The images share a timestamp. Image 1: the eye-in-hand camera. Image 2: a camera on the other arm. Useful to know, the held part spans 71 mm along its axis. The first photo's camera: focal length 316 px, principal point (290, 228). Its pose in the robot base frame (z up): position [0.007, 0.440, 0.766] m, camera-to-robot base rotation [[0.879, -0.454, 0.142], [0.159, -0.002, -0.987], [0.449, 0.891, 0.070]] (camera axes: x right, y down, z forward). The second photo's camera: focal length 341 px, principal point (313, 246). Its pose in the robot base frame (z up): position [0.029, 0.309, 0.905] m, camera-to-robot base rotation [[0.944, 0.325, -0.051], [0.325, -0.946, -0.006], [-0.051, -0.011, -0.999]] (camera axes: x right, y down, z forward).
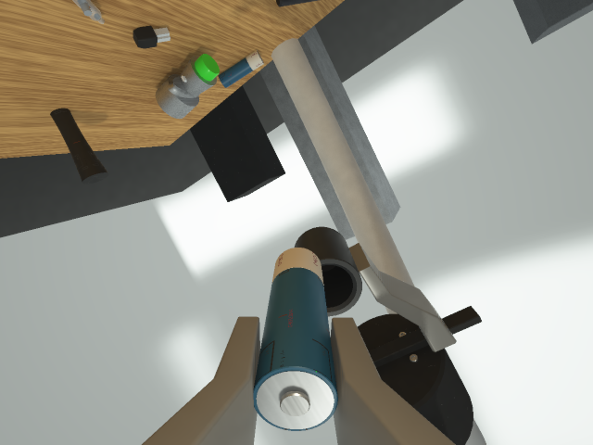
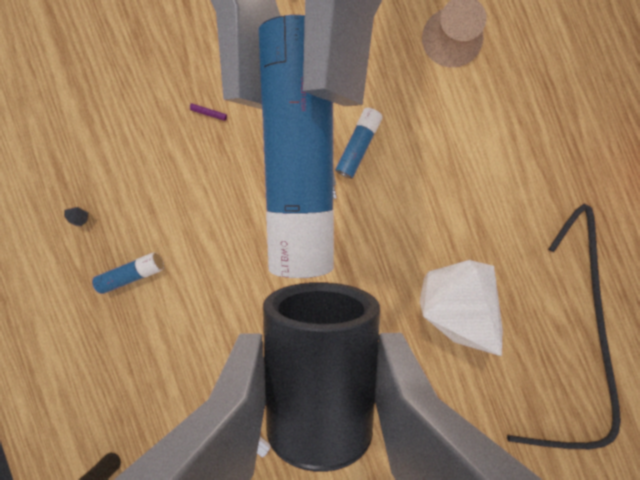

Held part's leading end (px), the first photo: (298, 268)
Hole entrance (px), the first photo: (328, 288)
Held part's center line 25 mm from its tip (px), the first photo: (297, 299)
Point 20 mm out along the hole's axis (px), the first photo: (334, 314)
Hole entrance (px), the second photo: (321, 301)
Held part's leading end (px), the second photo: (301, 269)
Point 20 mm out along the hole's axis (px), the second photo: (322, 230)
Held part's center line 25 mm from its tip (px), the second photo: (299, 191)
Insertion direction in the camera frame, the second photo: [-0.01, 0.97, 0.25]
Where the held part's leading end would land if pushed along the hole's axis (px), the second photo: (301, 278)
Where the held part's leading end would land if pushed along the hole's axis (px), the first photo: (297, 264)

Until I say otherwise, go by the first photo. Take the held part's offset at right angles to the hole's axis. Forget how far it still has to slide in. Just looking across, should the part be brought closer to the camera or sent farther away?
farther away

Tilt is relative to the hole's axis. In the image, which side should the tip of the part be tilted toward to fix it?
Left

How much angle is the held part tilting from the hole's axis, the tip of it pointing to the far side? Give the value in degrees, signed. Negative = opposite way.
1.2
